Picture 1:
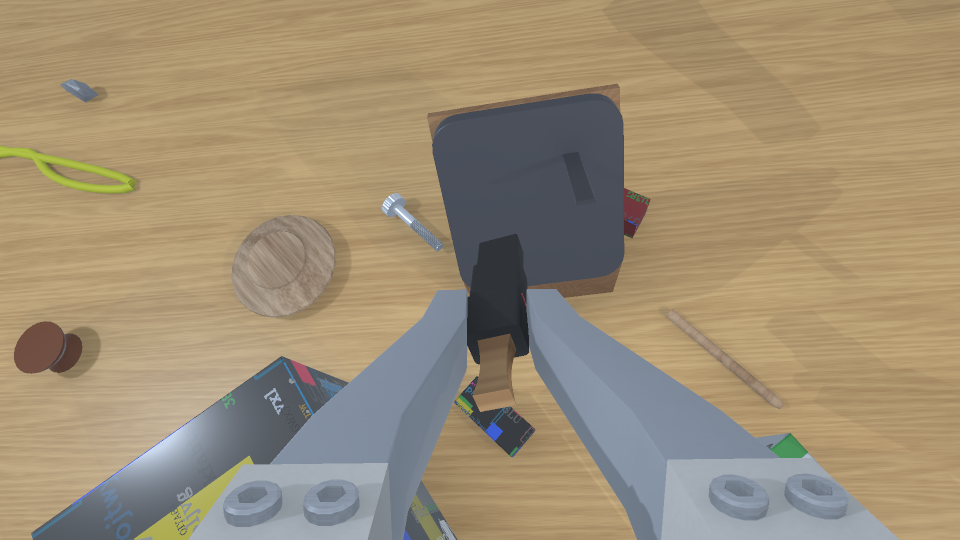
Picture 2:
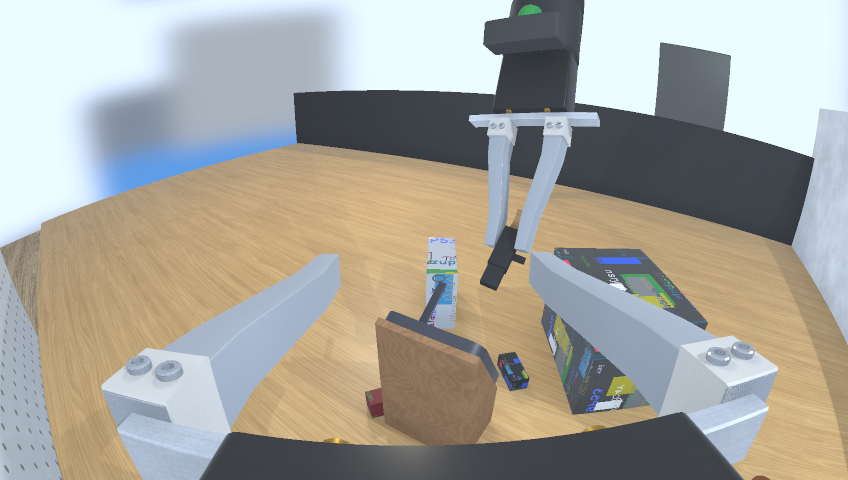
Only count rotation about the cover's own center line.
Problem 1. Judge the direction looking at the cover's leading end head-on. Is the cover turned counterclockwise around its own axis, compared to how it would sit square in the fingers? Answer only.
no
